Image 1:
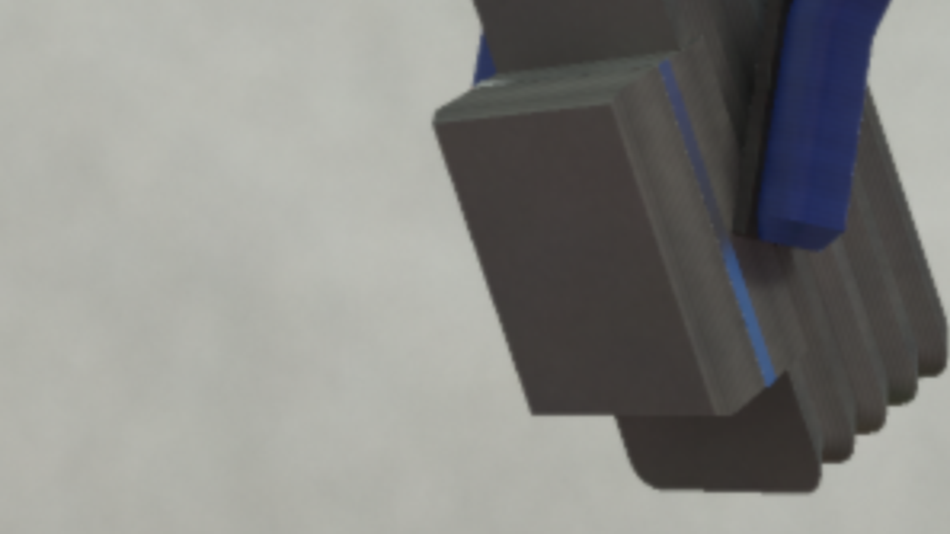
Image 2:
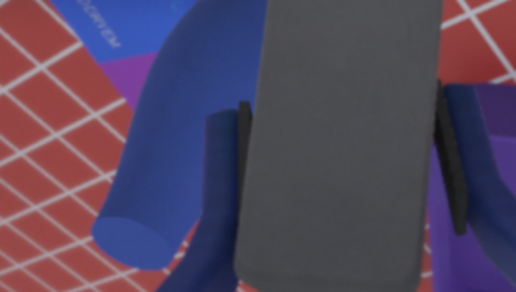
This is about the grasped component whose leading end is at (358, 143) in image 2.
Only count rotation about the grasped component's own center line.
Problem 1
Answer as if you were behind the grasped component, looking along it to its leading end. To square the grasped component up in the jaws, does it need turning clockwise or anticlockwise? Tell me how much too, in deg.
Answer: anticlockwise, 12°
